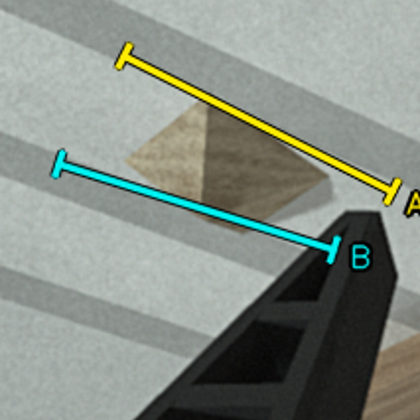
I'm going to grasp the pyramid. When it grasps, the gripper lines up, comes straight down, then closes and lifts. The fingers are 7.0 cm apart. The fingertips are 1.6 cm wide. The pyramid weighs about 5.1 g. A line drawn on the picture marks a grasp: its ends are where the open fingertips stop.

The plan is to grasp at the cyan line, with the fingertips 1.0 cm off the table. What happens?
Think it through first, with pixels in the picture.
Open fingertips: (58, 164) and (333, 249)
Way in: clear.
The fingers overlap it by 0.5 cm from their tips.
They meet a corner or a slope.
That's too steep for friction to hold.
Answer: It slips out of the fingers as they lift.
